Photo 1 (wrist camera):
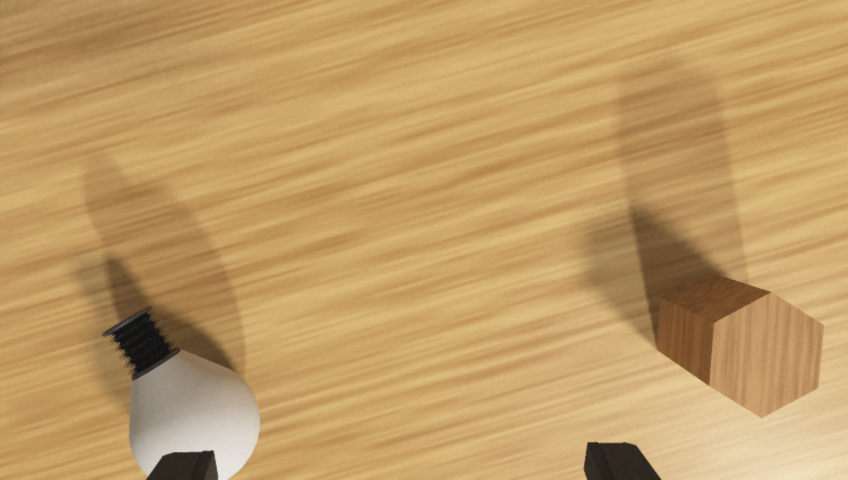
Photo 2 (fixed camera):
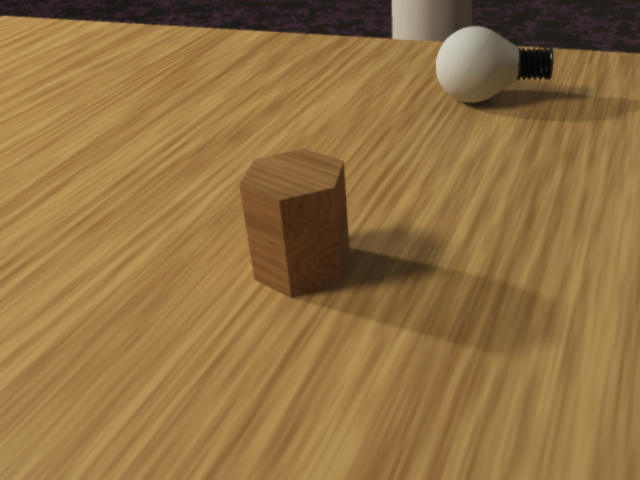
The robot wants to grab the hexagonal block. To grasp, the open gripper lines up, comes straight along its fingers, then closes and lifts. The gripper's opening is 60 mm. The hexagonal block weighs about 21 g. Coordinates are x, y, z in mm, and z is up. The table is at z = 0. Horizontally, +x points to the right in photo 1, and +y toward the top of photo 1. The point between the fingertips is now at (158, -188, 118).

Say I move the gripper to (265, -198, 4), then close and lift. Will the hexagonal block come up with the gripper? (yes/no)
yes
